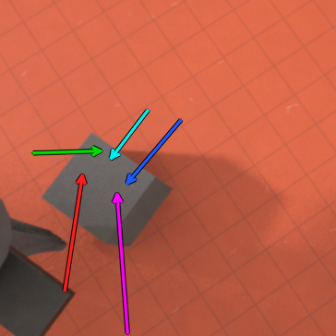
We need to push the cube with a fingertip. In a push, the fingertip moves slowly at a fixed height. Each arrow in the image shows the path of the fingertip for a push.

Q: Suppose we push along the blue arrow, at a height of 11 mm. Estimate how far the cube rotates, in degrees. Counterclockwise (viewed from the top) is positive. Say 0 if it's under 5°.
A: 0
